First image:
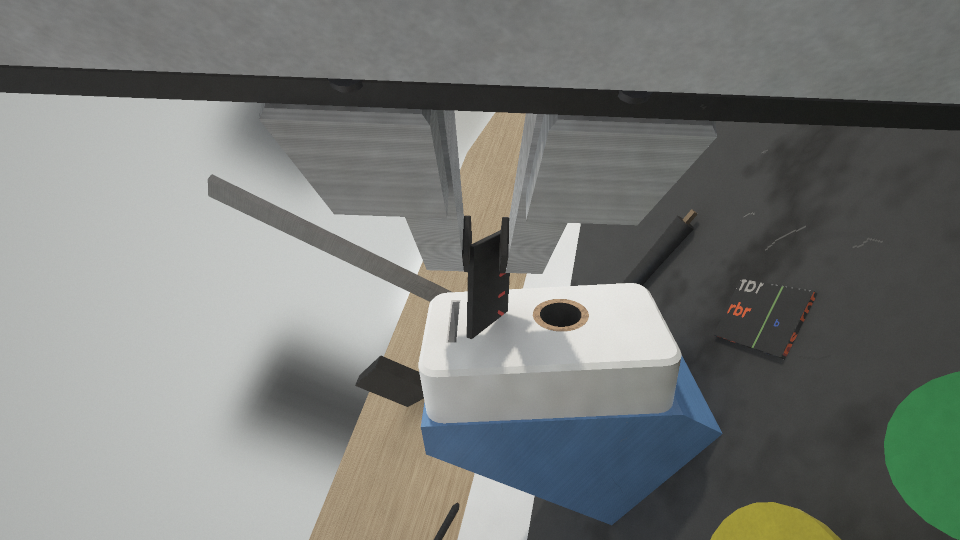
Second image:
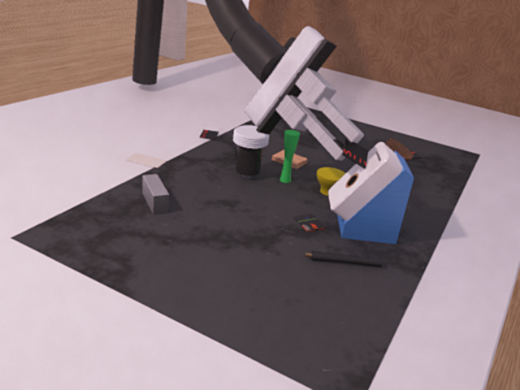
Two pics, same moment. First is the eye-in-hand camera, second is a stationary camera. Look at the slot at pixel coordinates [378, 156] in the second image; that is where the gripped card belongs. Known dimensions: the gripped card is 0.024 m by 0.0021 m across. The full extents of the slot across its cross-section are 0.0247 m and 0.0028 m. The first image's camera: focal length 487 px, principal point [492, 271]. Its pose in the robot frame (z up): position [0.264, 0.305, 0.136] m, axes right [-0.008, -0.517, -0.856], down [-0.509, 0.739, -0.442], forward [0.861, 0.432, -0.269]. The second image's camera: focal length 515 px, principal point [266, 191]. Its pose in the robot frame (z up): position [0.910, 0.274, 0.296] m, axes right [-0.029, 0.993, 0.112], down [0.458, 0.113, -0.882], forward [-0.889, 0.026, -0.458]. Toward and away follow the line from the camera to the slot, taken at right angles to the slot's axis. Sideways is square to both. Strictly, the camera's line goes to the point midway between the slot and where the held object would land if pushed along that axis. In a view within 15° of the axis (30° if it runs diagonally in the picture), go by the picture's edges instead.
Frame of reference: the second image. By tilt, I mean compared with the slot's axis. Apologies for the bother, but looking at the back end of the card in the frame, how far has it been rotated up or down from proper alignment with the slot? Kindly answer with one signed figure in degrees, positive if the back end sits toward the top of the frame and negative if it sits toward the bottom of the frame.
-7.0°
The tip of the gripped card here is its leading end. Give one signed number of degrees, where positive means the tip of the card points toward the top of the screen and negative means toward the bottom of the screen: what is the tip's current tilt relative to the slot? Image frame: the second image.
7.0
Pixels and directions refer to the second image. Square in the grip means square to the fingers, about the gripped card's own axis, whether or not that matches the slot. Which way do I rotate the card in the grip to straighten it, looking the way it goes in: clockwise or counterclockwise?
counterclockwise
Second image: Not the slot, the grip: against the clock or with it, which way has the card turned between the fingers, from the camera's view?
with
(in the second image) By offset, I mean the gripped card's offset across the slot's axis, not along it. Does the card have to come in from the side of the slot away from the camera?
Yes
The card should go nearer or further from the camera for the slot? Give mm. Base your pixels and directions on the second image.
Nearer, 10 mm.
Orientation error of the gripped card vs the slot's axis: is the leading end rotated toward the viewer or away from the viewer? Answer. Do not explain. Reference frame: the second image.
Away
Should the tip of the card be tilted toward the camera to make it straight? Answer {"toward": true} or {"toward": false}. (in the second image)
{"toward": true}
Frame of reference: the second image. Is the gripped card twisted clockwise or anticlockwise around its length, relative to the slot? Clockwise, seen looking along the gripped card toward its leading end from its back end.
Clockwise
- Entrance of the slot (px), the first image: [454, 319]
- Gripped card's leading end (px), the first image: [488, 324]
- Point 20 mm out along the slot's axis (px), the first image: [448, 272]
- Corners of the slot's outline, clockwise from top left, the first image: [452, 300], [459, 300], [456, 341], [447, 341]
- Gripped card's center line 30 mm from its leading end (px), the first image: [491, 241]
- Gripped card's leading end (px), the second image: [366, 159]
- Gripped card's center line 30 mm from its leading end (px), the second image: [345, 146]
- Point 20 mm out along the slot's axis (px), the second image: [364, 144]
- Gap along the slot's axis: 3 mm
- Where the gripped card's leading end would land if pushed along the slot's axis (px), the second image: [368, 161]
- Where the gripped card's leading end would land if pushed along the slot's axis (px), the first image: [488, 330]
